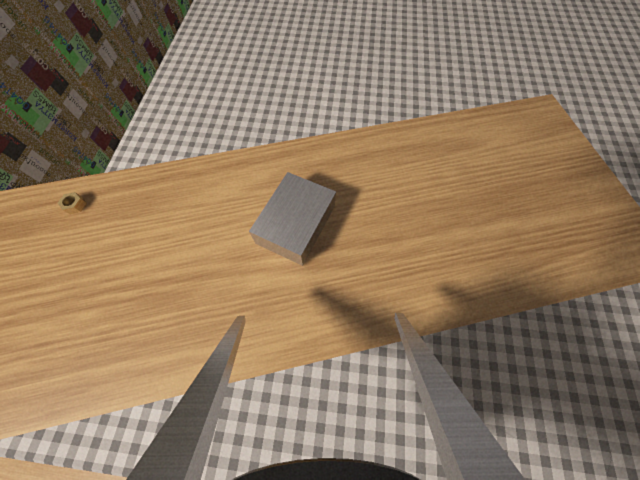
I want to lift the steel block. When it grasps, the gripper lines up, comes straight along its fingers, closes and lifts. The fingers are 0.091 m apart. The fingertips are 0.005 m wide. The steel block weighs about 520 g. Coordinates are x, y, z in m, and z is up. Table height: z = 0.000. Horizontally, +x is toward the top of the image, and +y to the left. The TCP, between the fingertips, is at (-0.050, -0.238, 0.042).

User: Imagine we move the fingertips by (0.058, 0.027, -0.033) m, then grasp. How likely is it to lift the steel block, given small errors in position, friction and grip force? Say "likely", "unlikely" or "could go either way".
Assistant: unlikely

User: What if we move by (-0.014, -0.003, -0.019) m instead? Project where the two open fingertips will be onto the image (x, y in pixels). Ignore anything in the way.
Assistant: (254, 344) and (394, 341)

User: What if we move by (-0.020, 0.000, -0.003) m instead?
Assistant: (242, 353) and (397, 350)
